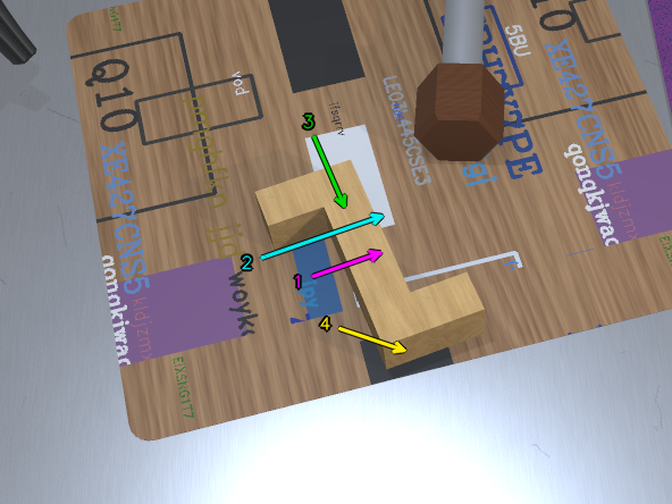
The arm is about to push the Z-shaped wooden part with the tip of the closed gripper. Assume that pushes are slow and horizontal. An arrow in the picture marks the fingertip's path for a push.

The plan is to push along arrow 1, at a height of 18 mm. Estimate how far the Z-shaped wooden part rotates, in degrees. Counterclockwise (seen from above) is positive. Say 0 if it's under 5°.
0
